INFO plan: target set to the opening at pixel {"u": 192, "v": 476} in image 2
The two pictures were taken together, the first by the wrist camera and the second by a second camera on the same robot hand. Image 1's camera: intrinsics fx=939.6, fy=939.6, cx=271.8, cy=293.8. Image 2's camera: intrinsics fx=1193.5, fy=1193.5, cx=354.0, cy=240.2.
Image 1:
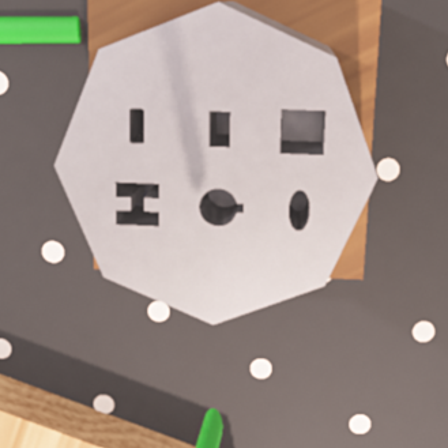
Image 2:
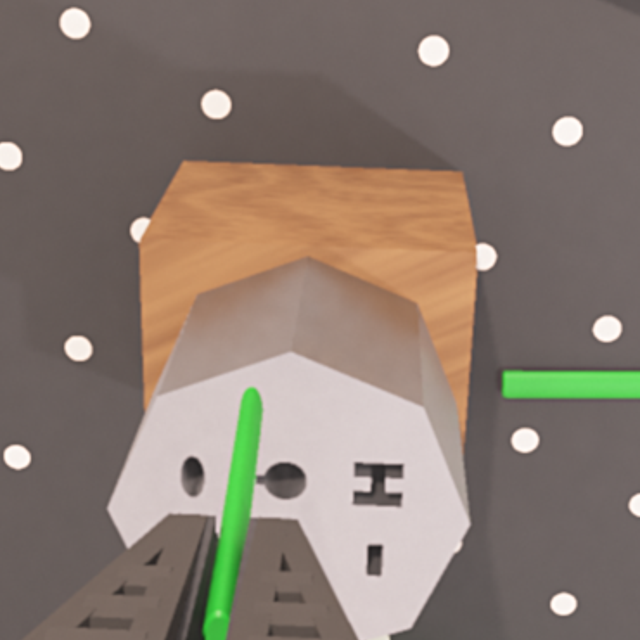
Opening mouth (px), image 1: [299, 210]
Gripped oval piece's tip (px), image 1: [213, 426]
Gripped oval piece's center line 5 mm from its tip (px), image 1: [209, 438]
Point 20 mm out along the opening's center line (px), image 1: [299, 233]
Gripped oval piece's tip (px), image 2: [251, 409]
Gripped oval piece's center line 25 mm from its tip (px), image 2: [239, 498]
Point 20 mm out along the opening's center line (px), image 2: [174, 539]
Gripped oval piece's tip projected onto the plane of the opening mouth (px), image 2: [273, 312]
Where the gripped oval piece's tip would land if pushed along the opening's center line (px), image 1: [226, 357]
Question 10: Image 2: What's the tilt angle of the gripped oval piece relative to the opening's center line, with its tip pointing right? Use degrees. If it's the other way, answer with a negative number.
-2
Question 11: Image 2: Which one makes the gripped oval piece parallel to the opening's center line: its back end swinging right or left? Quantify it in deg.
2 deg left
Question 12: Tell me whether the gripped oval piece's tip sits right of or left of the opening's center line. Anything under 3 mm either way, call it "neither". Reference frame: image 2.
Right
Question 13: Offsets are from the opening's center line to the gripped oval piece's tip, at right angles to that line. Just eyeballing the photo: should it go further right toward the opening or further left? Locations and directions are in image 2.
It should go further left.
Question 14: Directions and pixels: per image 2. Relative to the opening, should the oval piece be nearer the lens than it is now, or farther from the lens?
Farther
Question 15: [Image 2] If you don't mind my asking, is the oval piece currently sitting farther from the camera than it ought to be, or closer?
closer
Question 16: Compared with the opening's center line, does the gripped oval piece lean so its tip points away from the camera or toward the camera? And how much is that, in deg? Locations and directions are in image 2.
2 deg away
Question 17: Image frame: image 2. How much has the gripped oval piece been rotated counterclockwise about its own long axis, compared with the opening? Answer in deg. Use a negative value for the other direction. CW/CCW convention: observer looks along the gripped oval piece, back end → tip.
0
